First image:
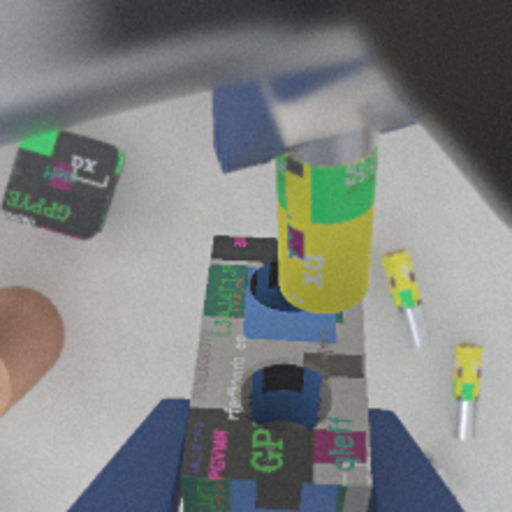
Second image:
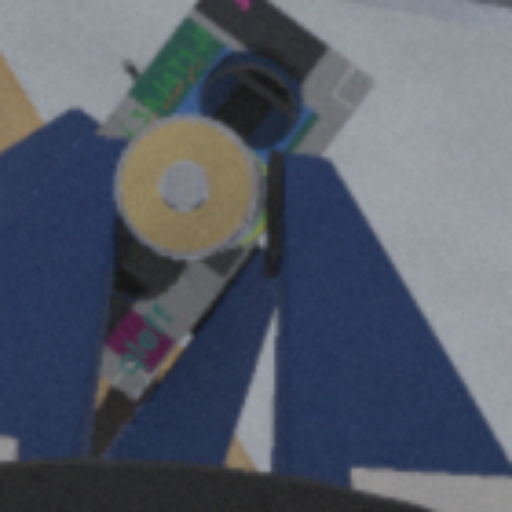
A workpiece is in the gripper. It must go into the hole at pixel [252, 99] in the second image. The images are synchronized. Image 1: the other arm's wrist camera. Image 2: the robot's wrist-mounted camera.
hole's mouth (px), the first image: [290, 282]
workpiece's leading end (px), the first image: [324, 283]
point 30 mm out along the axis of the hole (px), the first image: [300, 141]
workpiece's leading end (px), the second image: [222, 195]
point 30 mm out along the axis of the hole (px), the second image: [264, 71]
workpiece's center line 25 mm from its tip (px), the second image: [206, 191]
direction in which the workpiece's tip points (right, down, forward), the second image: [0.10, 0.03, 0.99]
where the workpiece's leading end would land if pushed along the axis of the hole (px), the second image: [219, 199]
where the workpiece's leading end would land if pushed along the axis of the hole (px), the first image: [318, 338]
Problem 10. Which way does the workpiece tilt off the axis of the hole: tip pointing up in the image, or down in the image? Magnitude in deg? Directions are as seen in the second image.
1° up
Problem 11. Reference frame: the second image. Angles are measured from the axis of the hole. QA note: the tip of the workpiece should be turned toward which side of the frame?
Left
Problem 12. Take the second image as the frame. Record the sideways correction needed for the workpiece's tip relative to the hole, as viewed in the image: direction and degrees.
Left, 6°
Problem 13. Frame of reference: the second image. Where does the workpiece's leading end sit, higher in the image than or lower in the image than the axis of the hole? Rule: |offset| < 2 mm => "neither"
lower
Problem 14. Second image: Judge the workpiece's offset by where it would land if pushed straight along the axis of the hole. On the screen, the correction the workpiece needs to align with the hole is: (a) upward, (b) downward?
(a) upward
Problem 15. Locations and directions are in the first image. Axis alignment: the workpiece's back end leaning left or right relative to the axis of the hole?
left
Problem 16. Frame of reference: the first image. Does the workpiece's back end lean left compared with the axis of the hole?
yes
